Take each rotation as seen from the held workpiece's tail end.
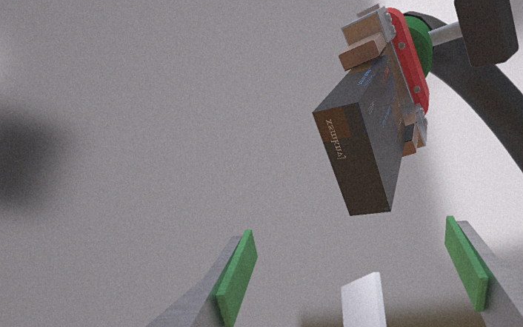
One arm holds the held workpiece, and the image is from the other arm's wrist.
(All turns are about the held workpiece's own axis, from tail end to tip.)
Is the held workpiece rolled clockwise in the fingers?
No

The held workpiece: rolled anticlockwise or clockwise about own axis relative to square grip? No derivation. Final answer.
Anticlockwise
